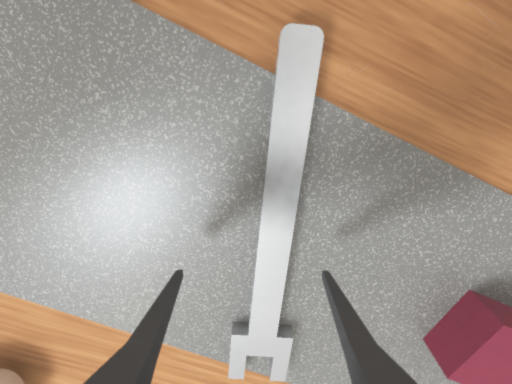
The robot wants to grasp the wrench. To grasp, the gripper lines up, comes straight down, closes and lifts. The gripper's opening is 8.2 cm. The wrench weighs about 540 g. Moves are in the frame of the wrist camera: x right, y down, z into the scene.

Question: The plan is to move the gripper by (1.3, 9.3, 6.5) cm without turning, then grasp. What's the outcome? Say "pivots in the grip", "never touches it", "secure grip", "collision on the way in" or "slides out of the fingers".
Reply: pivots in the grip

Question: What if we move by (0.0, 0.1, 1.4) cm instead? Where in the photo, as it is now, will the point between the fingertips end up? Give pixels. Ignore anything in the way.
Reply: (252, 269)

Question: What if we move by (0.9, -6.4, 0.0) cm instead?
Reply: (268, 165)

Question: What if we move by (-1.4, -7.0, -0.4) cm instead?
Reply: (227, 154)

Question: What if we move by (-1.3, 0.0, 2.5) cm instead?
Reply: (234, 262)

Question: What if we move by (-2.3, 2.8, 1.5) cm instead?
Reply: (217, 309)
